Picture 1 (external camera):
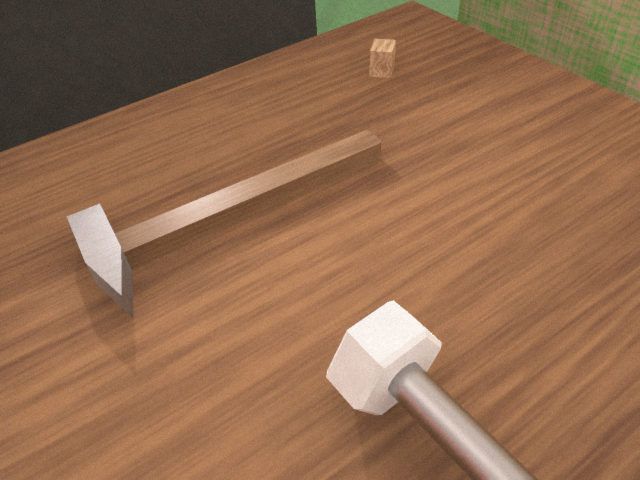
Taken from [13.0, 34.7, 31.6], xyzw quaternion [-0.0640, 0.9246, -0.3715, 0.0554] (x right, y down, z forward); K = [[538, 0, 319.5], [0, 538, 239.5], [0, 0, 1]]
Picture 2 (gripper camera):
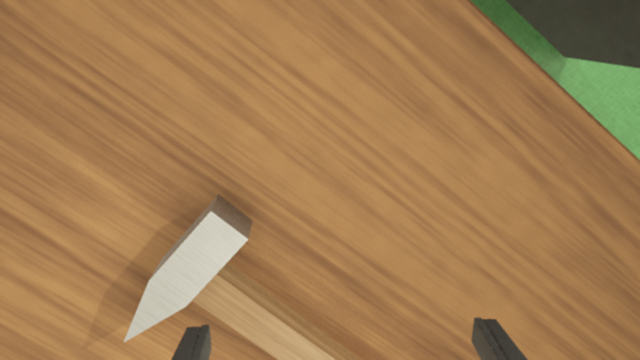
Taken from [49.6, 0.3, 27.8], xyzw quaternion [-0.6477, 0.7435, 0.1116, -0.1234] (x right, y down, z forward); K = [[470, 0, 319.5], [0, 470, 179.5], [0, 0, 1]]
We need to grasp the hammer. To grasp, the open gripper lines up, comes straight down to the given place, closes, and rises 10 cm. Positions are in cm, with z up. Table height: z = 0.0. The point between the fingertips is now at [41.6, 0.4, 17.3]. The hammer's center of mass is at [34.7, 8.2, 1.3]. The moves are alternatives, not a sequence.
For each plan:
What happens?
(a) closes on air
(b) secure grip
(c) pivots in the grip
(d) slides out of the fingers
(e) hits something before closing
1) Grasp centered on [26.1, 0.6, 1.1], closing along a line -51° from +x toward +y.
c
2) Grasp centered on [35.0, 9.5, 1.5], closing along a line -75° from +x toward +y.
e
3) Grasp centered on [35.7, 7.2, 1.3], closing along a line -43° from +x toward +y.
b
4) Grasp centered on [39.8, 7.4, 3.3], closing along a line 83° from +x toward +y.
a
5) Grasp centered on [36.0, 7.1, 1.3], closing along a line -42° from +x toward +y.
b
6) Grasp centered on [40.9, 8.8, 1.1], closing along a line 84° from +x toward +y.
a
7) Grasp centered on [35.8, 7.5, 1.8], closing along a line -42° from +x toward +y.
b
